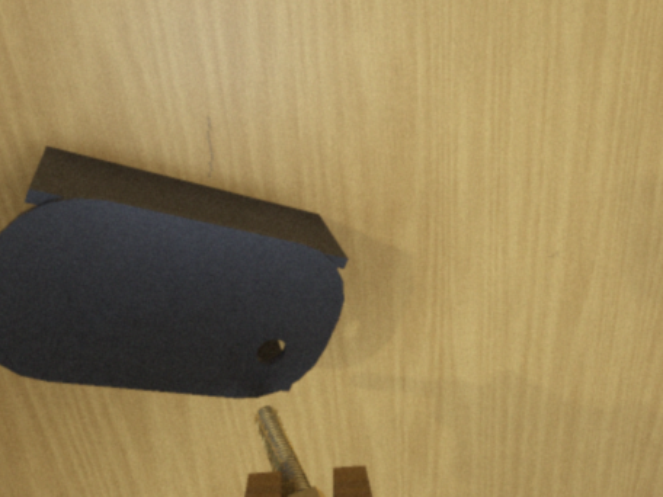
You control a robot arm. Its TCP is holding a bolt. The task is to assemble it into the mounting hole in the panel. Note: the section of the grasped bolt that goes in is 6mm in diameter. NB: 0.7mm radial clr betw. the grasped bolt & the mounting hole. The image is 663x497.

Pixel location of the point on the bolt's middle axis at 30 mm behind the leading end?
(294,488)

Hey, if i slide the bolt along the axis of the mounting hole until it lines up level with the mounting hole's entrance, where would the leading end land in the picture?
(263,406)

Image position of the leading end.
(266,416)

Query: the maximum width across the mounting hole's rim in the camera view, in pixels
31 px

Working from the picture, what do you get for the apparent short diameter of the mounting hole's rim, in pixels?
23 px

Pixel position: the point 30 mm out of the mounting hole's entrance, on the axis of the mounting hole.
(304,452)

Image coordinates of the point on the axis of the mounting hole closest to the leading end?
(274,361)

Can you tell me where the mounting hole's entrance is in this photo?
(271,351)

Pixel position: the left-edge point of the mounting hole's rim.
(256,357)

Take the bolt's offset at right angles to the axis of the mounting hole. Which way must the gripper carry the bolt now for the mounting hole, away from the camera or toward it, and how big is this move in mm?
Toward the camera, 16 mm.

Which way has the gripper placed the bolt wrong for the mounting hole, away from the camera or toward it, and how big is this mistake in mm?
Away from the camera, 16 mm.

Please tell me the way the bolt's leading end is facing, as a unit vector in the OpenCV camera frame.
[-0.31, -0.02, 0.95]

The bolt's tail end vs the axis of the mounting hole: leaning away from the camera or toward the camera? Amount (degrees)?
Toward, 19 degrees
